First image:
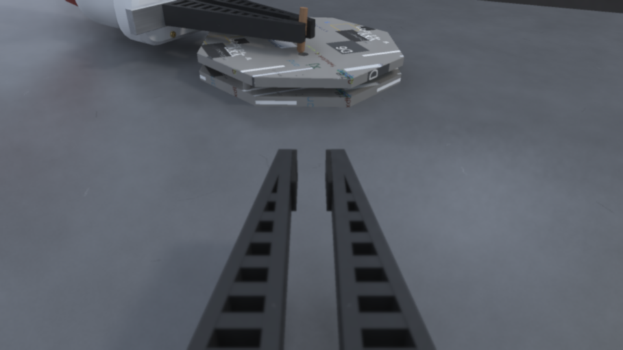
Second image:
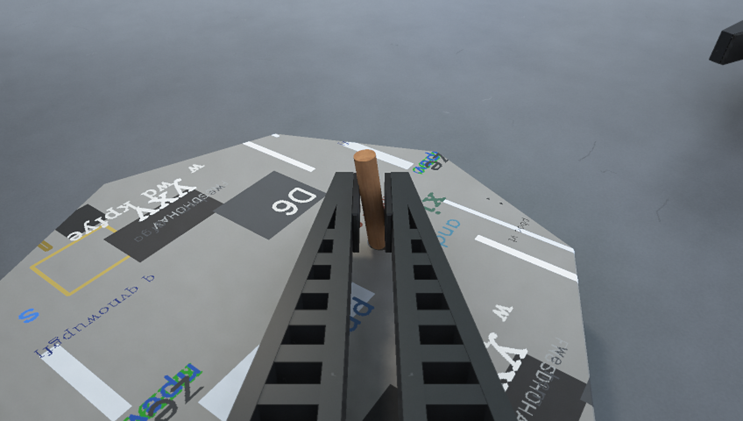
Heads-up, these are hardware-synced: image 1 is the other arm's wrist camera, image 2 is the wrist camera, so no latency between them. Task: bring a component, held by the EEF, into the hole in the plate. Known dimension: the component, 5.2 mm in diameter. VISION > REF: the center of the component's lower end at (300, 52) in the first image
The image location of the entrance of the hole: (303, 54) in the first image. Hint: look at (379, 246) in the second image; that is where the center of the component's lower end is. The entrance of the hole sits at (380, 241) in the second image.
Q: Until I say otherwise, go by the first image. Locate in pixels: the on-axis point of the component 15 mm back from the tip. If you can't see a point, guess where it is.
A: (302, 29)

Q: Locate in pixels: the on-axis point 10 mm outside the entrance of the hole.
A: (303, 39)

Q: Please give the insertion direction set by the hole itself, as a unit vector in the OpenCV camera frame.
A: [-0.03, 0.82, 0.57]

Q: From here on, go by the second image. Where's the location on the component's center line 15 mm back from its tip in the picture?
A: (372, 201)

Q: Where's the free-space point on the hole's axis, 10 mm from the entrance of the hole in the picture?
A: (380, 211)

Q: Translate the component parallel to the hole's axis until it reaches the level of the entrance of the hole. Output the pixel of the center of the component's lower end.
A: (379, 247)

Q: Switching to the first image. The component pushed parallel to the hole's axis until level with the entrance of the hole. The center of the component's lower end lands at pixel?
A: (300, 53)

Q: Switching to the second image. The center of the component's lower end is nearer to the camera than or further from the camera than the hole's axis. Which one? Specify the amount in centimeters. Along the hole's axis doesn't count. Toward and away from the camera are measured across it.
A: 0.24 cm nearer

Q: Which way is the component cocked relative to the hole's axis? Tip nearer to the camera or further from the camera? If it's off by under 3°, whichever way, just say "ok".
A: ok

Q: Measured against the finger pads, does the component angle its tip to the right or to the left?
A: right

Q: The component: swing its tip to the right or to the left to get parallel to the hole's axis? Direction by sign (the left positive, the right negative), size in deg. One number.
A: 7.3

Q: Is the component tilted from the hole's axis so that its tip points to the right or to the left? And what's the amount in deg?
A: 7.3° right
